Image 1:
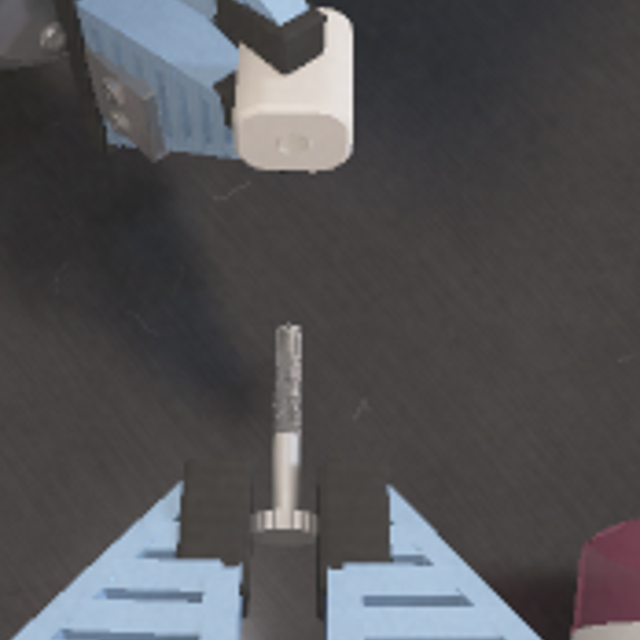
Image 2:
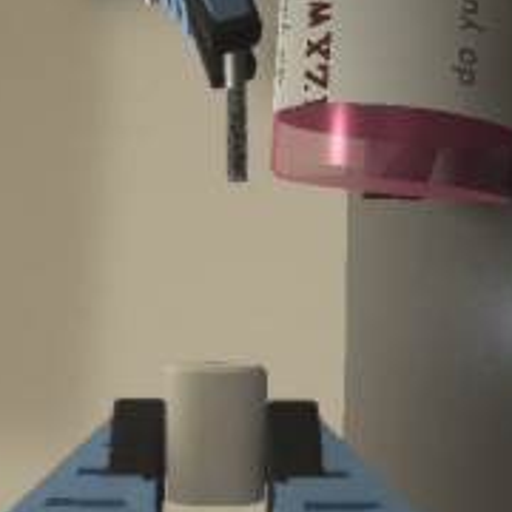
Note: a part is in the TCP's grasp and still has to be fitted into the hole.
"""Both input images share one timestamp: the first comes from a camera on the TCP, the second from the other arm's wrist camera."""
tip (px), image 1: (289, 330)
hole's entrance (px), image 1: (293, 144)
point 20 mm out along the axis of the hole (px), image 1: (289, 281)
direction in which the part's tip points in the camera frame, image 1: [0.01, -0.95, 0.33]
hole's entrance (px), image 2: (218, 363)
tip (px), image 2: (237, 180)
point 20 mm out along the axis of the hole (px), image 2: (220, 216)
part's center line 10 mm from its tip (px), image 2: (236, 111)
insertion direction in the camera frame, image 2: [-0.01, 0.99, 0.11]
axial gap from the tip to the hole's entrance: 25.1 mm
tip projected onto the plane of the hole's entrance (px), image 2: (234, 363)
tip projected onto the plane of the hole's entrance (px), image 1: (293, 154)
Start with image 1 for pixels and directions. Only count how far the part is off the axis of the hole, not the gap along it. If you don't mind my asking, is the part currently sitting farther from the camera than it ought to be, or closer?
farther
